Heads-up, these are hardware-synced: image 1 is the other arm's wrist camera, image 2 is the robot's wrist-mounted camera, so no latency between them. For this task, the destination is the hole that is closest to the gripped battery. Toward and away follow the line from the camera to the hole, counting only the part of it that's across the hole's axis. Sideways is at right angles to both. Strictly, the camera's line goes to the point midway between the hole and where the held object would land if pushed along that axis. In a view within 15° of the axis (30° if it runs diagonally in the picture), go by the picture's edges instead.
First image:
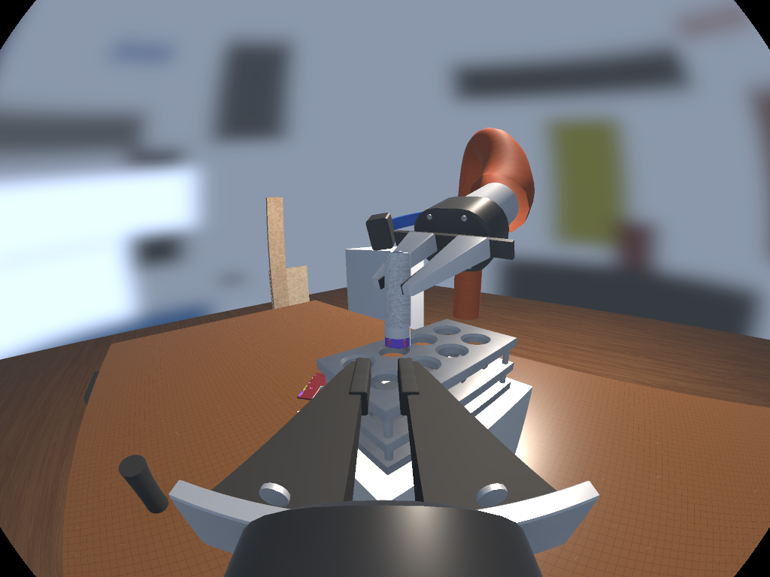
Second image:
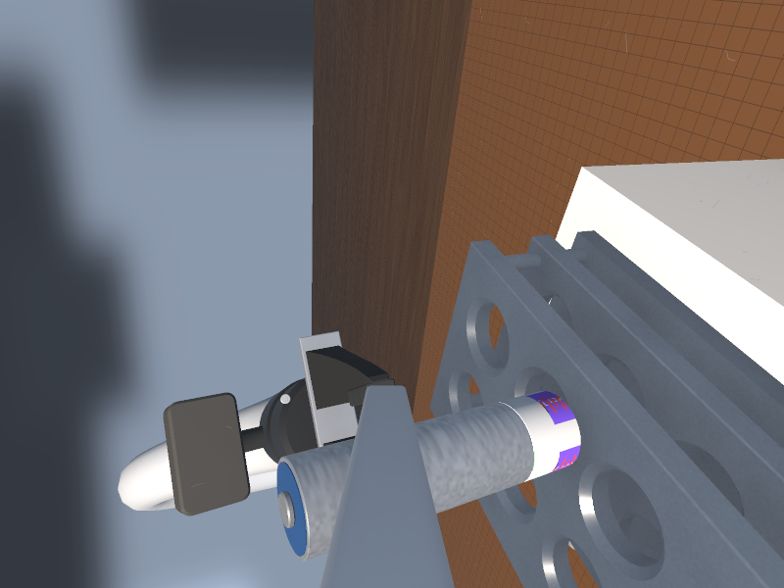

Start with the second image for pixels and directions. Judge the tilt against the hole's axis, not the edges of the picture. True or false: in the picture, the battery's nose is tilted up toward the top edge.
True

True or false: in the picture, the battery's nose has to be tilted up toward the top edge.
False

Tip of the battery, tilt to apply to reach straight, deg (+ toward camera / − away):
8°

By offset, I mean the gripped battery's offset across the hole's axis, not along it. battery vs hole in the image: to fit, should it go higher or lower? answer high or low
high

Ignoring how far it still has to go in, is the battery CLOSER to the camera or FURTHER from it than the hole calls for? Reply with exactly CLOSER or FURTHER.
CLOSER

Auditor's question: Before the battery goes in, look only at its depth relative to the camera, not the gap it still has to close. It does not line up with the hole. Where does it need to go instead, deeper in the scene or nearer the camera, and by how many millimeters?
Deeper in the scene, 4.3 mm

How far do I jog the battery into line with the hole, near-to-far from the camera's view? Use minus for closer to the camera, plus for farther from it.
+4.3 mm
